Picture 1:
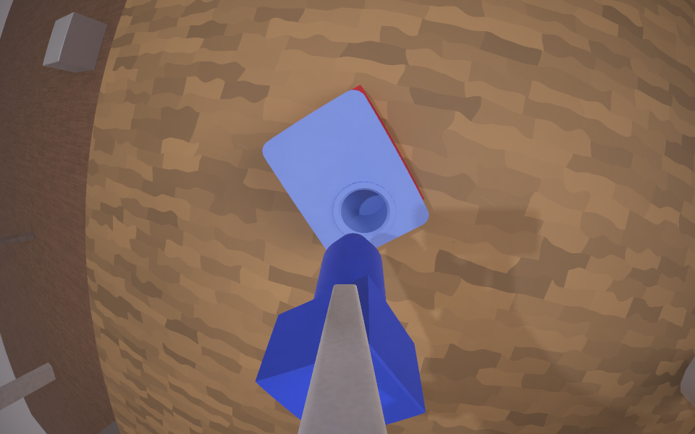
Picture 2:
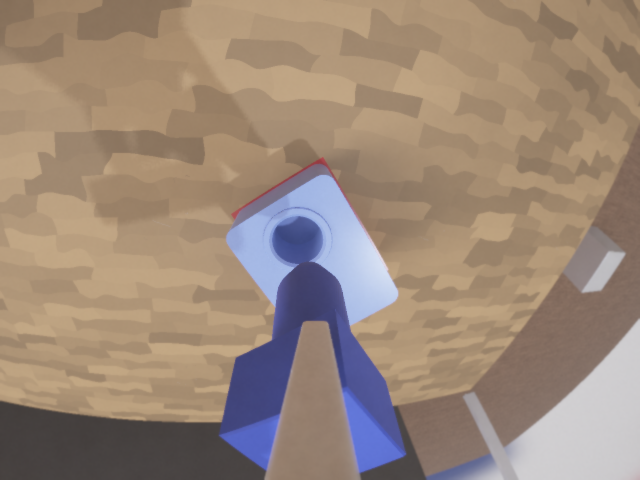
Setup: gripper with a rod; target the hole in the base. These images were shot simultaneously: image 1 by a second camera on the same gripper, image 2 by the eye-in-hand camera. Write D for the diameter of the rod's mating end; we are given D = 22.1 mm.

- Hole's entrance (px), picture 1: (364, 212)
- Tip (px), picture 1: (353, 247)
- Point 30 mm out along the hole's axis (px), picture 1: (363, 238)
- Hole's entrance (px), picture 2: (297, 241)
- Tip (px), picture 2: (309, 277)
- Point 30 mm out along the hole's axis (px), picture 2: (298, 269)
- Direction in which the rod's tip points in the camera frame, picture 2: [-0.04, -0.39, 0.92]
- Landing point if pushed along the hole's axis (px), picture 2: (305, 240)
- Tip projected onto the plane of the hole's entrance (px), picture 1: (356, 213)
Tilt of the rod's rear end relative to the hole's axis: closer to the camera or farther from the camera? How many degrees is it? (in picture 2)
1° farther
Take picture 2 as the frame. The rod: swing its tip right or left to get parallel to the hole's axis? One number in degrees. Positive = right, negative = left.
-1
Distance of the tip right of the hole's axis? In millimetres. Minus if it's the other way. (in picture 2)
3.8
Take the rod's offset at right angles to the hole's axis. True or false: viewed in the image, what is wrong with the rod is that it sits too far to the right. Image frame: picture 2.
True
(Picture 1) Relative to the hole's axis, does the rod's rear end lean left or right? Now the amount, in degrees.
1° right
